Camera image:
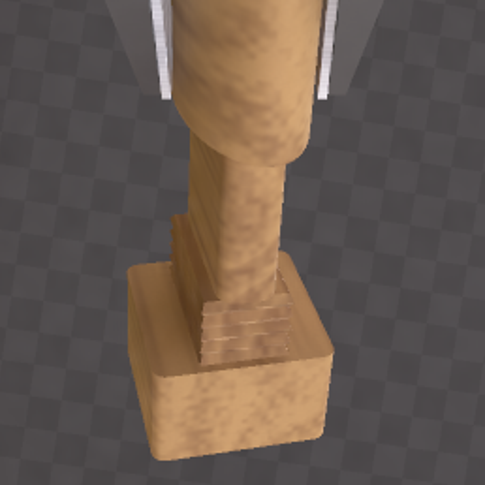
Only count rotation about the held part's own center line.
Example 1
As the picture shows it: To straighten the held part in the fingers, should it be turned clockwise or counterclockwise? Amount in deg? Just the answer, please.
14° clockwise

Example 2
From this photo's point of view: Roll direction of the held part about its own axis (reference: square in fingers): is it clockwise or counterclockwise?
counterclockwise

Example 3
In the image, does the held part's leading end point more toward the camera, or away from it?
away
